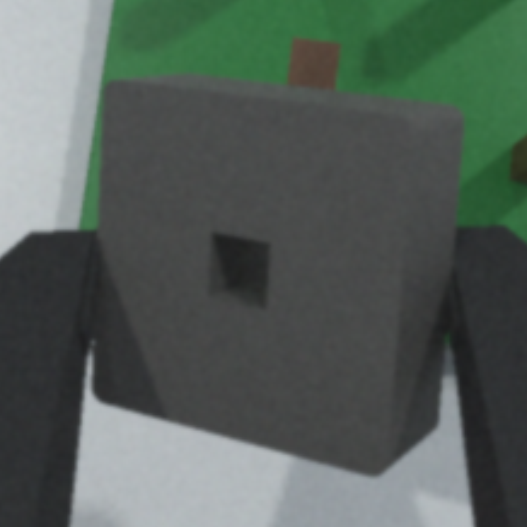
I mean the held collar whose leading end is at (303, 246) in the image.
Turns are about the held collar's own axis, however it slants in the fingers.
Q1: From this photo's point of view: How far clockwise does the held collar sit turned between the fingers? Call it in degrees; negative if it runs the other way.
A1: +5
